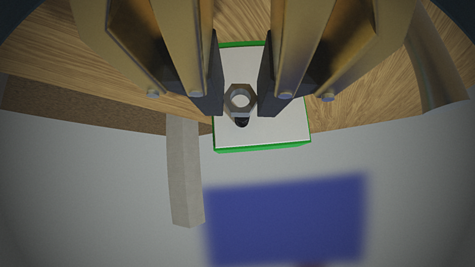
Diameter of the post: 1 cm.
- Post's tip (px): (242, 114)
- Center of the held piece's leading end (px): (240, 103)
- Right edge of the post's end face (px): (249, 114)
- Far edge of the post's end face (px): (242, 107)
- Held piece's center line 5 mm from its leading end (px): (240, 100)
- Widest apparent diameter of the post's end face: 15 px
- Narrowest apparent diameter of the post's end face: 15 px
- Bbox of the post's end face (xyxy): [234, 107, 249, 121]
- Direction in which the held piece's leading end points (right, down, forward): [0.01, 0.18, 0.98]
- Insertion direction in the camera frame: [0.01, 0.17, 0.99]
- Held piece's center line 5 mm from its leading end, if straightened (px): (240, 100)
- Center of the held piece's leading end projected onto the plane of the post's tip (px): (240, 110)

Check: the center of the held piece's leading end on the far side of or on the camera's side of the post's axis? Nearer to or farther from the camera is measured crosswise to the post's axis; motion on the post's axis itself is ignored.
Far side

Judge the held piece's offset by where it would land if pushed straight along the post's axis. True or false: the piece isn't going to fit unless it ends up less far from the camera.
True

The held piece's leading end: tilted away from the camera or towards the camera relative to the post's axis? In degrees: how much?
Towards, 1°

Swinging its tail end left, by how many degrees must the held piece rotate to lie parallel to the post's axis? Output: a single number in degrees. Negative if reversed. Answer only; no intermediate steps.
0
